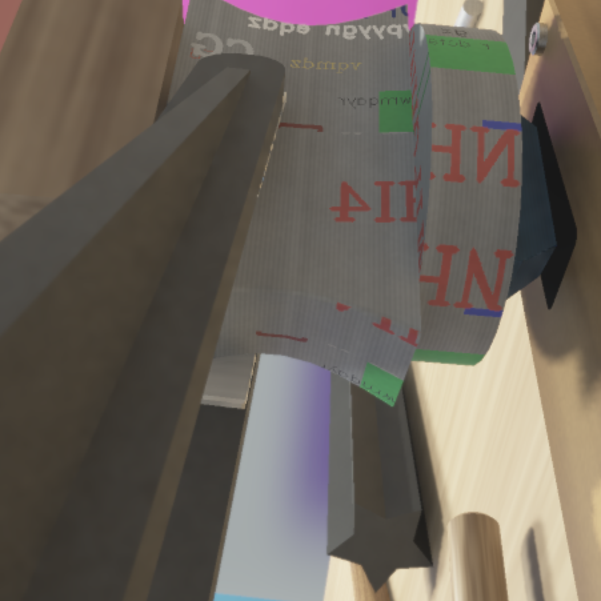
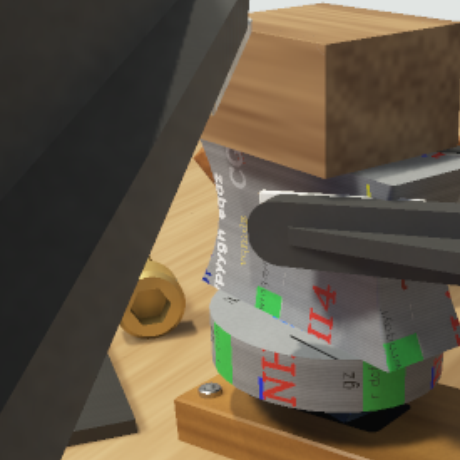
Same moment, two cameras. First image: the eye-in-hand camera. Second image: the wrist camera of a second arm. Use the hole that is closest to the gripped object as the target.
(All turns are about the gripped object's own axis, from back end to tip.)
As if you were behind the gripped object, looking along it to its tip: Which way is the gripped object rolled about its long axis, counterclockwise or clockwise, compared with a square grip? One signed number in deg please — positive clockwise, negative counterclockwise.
25

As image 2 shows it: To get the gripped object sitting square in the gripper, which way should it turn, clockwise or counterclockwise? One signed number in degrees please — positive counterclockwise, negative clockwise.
25

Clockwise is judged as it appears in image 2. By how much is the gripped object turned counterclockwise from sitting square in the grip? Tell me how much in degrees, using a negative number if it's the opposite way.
-25
